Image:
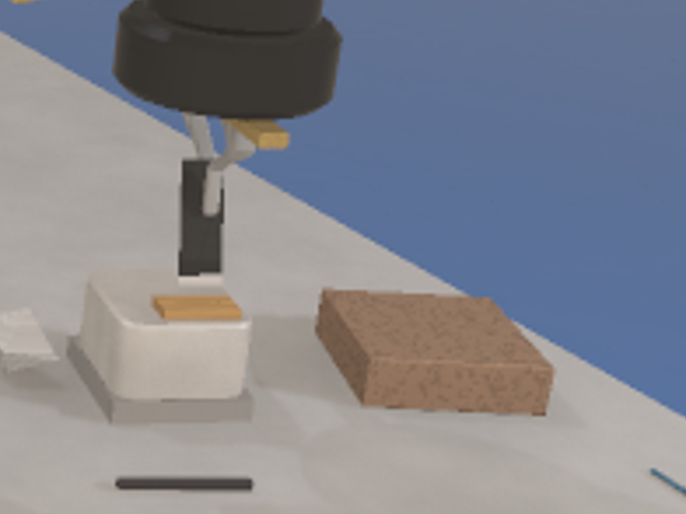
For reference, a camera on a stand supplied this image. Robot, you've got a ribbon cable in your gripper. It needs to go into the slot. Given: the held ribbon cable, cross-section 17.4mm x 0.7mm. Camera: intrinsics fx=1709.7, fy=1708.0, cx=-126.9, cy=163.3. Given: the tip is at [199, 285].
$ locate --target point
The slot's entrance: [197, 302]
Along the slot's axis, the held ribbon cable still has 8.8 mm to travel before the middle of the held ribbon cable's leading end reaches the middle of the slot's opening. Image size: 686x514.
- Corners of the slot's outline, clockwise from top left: [174, 302], [218, 301], [219, 303], [175, 303]
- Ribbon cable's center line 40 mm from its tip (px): [202, 182]
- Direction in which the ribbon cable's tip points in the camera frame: [-0.02, 1.00, 0.06]
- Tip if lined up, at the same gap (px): [199, 282]
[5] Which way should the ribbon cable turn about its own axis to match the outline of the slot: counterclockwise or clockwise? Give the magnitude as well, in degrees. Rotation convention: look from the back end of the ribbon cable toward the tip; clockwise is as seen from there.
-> Can't tell exactly from this view: probably between 26° clockwise and 10° counterclockwise. A closer look or another angle would help.
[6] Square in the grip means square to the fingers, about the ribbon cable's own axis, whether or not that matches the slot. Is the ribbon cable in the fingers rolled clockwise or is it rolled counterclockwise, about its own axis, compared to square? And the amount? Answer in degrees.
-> Can't tell exactly from this view: somewhere between 22° clockwise and 14° counterclockwise. I'd look again from closer, or from another side.
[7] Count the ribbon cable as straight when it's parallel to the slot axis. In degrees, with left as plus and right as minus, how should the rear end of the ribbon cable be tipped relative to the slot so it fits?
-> -6°
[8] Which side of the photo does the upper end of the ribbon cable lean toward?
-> The left.
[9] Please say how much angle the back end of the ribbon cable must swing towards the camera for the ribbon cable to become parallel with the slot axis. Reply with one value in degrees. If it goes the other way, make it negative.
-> 15
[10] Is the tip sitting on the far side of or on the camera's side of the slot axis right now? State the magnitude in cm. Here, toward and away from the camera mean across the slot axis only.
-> Can't tell exactly from this view: probably between 1.3 cm to the camera's side and 0.2 cm to the far side. I'd look again from closer, or from another side.
